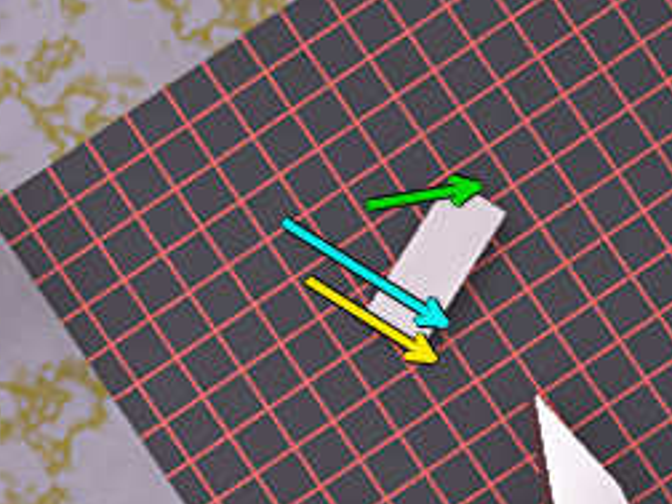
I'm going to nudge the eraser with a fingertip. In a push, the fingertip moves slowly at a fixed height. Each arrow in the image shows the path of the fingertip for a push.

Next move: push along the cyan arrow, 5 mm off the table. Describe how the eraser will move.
It slides, and turns counterclockwise by about 50° (seen from above).
